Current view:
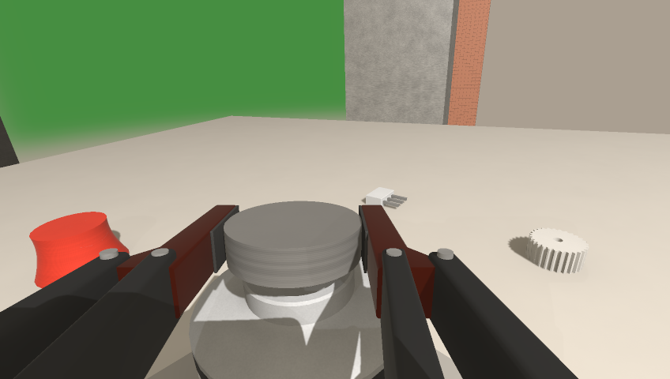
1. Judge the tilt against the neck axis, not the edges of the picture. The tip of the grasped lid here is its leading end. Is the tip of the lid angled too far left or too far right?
Too far left
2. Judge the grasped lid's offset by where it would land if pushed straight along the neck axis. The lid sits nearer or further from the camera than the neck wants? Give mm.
Nearer, 5 mm.
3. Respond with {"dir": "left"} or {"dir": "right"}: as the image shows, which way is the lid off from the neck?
{"dir": "left"}
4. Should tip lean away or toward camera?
away
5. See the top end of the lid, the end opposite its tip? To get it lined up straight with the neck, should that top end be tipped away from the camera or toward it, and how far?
Toward the camera, 7 degrees.
